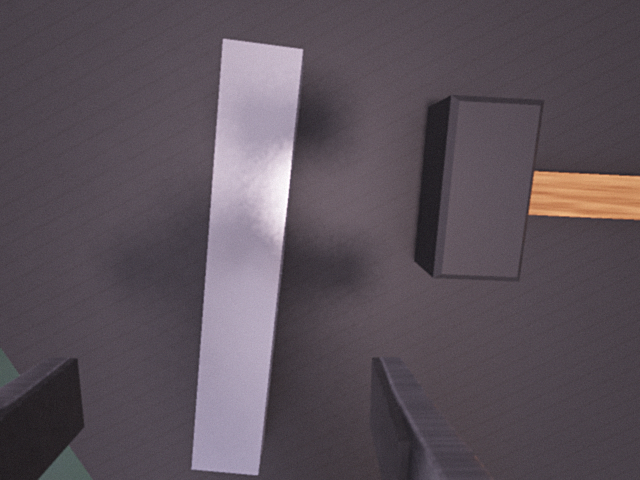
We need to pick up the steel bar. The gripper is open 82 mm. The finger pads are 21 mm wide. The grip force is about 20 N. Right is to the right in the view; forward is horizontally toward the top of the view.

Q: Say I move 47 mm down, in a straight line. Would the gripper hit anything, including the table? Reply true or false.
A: false

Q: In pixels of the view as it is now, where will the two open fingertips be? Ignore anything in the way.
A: (148, 327) and (353, 327)
